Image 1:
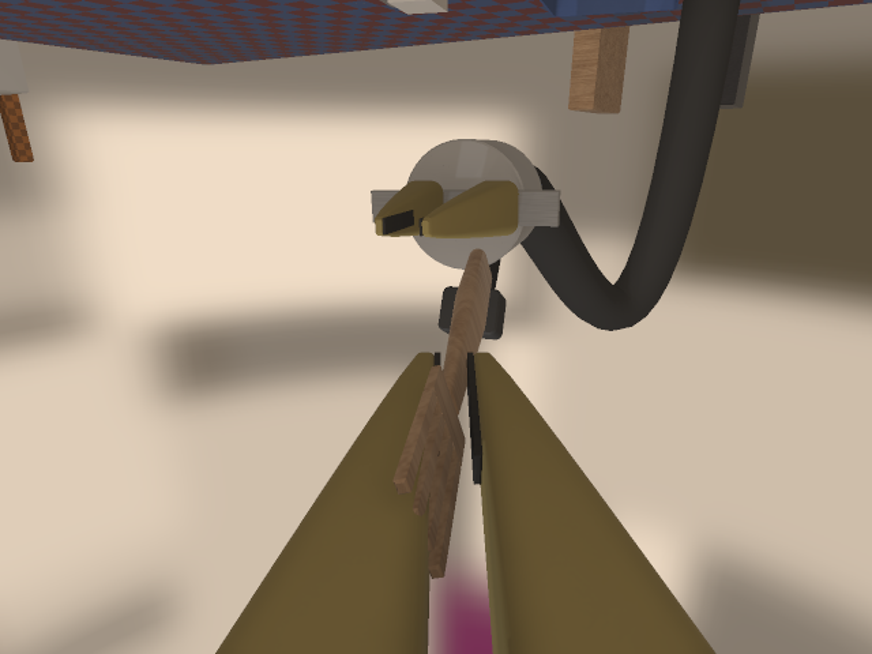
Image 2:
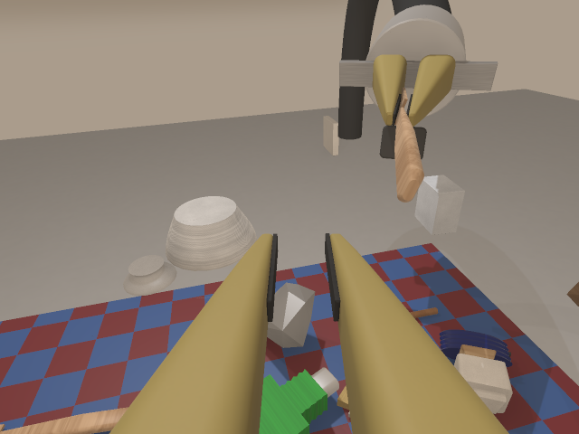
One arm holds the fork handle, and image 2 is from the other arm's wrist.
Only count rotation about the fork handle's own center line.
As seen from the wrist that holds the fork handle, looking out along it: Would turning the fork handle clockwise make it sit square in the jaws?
Yes

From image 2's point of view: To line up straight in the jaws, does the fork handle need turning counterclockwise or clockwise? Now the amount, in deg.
17 deg counterclockwise

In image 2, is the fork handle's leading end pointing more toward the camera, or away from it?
Toward

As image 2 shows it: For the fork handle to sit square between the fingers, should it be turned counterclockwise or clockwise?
Counterclockwise
